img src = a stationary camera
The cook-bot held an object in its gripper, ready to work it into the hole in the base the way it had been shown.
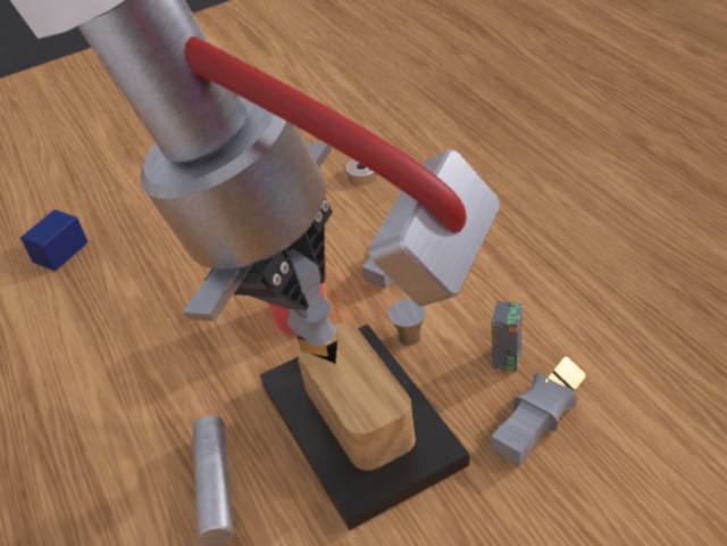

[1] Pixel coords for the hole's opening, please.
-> (327, 352)
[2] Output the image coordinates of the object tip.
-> (317, 348)
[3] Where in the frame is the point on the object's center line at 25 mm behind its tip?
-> (310, 322)
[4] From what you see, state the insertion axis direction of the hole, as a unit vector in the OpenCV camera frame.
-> [0.11, 0.73, 0.68]
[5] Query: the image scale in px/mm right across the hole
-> 1.7
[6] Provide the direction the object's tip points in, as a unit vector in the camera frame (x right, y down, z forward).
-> [0.11, 0.65, 0.75]
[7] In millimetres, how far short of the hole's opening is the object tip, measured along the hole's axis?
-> 7.5 mm
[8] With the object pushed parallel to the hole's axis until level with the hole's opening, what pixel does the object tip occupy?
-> (318, 357)
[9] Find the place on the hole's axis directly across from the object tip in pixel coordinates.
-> (325, 344)
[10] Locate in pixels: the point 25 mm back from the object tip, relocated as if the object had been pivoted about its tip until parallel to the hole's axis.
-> (310, 319)
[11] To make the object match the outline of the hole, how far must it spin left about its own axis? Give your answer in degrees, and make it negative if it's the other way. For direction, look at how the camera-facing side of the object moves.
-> +16
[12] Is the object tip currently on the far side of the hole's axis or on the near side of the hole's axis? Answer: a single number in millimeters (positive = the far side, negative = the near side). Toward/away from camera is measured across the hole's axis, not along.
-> -2.0
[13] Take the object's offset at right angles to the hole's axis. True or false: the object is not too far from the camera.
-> True
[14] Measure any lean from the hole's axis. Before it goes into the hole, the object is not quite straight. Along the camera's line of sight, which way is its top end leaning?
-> Toward the camera
